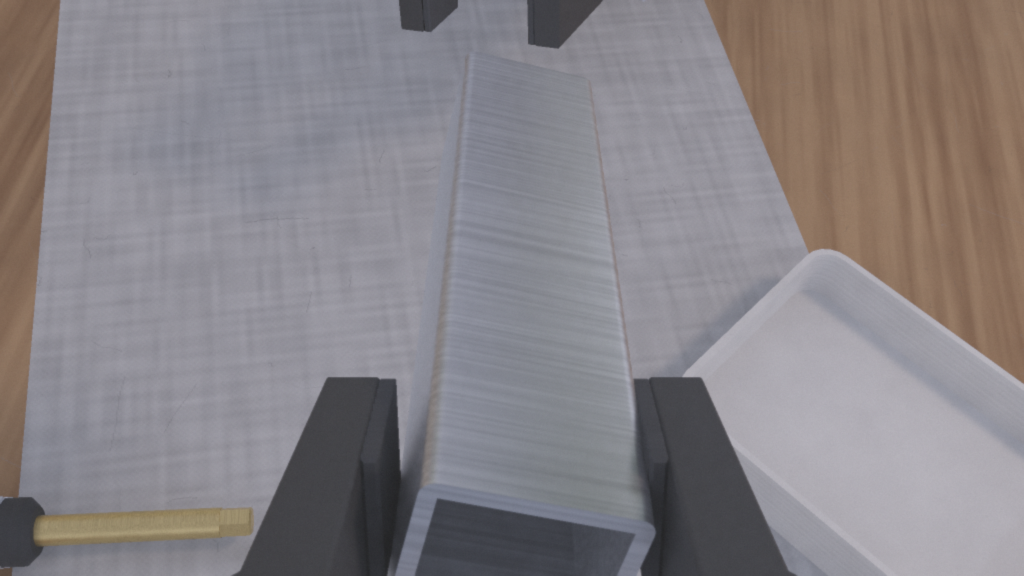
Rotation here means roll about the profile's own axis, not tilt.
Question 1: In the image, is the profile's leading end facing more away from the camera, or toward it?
Away
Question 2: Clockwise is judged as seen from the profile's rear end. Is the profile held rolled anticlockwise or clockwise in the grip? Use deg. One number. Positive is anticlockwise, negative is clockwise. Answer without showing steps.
-14
